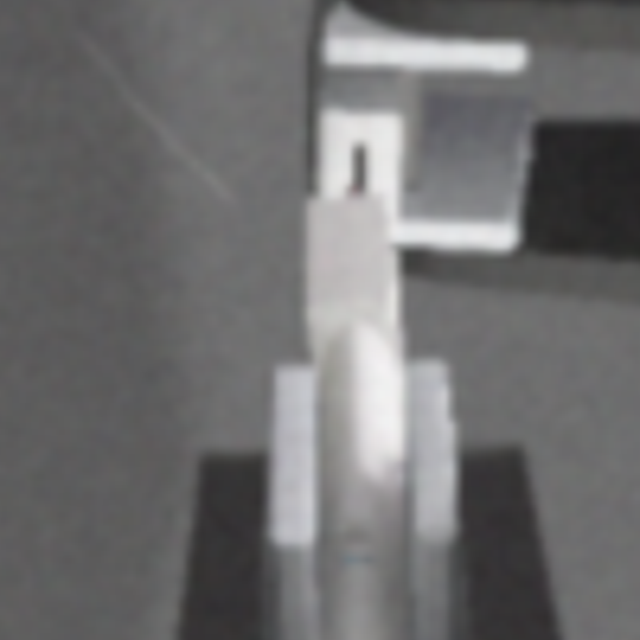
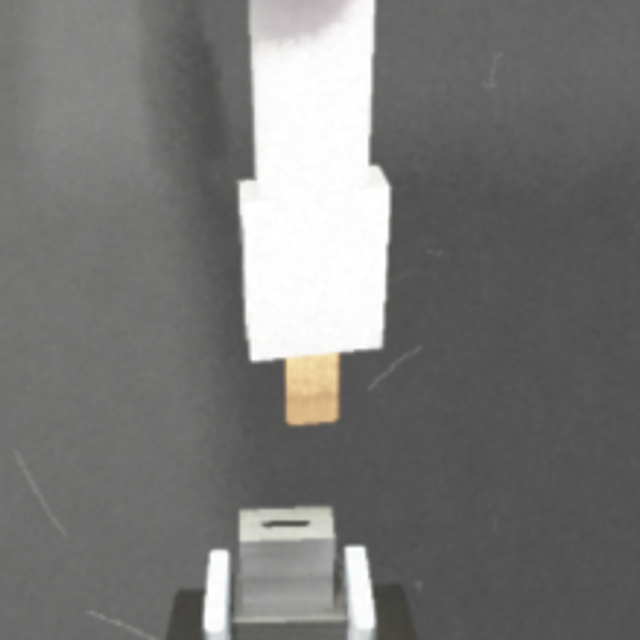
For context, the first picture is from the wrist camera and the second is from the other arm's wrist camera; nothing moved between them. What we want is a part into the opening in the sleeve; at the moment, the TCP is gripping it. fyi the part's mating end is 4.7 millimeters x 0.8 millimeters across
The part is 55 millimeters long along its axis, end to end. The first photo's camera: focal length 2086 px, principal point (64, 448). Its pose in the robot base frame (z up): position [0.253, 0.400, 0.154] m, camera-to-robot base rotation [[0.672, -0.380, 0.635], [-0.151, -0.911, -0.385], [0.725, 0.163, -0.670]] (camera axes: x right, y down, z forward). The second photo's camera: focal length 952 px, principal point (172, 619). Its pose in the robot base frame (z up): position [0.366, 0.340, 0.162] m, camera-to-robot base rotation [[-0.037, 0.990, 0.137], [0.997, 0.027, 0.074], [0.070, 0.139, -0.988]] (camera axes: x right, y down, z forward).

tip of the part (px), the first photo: (353, 214)
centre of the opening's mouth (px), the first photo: (359, 173)
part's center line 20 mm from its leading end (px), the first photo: (358, 375)
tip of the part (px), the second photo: (312, 420)
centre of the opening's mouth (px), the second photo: (285, 523)
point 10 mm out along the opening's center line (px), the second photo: (283, 436)
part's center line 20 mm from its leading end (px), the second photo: (312, 199)
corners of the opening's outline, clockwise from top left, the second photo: (261, 521), (310, 519), (310, 525), (261, 527)
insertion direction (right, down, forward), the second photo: [0.10, 0.76, 0.65]
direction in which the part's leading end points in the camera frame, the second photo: [0.10, 0.72, 0.69]
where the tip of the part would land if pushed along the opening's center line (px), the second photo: (312, 522)
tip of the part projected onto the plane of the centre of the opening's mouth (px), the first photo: (360, 139)
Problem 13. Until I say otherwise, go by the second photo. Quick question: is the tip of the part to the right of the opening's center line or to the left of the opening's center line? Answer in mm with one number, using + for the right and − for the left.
+2.7
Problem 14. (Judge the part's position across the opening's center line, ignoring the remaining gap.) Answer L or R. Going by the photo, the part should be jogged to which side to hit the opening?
L
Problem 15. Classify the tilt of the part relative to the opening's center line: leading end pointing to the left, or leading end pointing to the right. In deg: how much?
0°
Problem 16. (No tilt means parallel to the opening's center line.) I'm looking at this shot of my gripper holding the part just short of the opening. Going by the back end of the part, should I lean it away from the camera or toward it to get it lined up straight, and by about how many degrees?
Away from the camera, 3°
